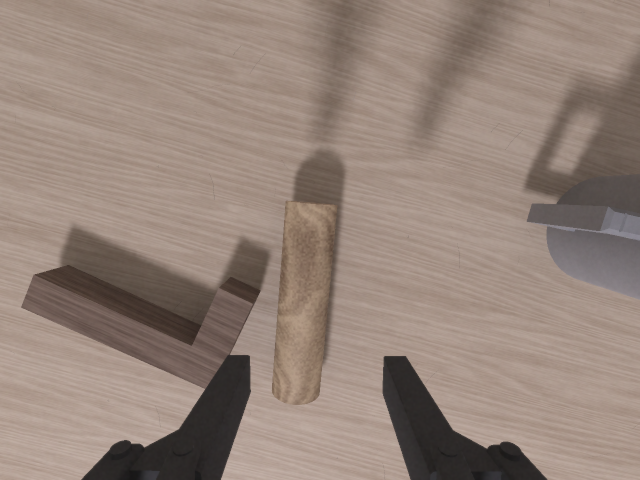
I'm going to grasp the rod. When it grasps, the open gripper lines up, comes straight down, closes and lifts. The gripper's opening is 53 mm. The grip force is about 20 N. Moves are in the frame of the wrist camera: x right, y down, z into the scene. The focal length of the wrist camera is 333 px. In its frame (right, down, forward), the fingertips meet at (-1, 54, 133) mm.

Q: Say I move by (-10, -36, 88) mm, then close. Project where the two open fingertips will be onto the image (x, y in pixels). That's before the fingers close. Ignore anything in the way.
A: (262, 266) and (342, 267)

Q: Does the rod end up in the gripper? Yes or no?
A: Yes
